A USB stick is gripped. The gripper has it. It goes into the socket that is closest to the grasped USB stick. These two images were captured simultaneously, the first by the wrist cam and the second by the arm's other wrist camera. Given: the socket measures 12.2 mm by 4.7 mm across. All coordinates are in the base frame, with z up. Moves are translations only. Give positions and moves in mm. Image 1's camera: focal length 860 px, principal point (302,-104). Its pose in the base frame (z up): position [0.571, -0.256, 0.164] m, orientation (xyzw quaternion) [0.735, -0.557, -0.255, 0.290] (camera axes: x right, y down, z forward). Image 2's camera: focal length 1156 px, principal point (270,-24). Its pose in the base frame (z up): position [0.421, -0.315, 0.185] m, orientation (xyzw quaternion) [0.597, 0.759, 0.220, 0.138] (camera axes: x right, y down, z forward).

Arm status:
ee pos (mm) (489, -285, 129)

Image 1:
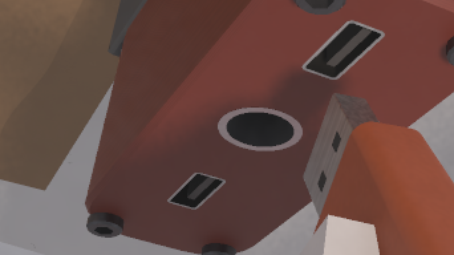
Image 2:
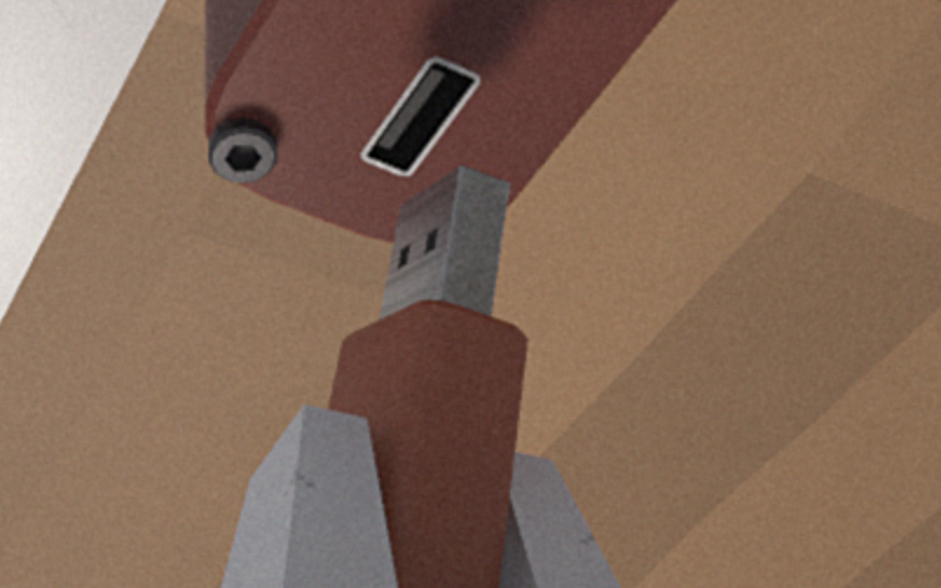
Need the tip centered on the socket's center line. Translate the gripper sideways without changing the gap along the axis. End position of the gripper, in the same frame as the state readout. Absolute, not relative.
(490, -285, 129)
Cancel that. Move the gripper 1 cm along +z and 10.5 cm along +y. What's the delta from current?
(0, 105, 10)
